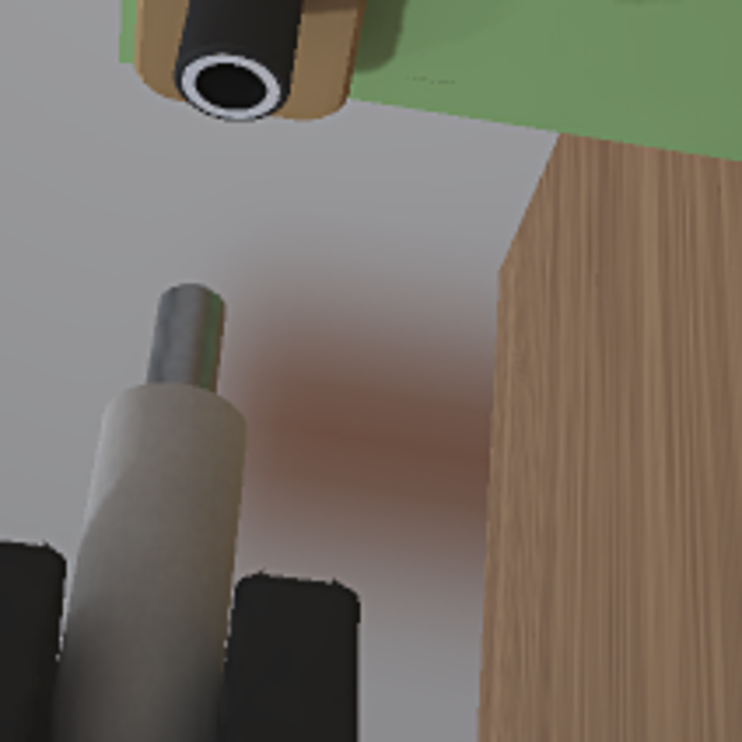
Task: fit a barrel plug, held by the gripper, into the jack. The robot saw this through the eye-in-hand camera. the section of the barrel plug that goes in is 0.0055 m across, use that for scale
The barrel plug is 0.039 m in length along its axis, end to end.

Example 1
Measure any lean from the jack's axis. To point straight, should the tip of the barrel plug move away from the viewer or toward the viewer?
toward
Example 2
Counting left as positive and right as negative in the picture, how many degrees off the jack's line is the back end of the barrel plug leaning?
-2°
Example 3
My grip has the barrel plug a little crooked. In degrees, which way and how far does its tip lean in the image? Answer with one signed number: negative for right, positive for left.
2°
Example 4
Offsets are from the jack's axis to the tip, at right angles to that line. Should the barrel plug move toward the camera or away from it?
toward
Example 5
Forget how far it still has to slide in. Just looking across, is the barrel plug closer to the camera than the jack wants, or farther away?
farther away
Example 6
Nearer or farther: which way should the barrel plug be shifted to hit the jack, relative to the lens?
Nearer
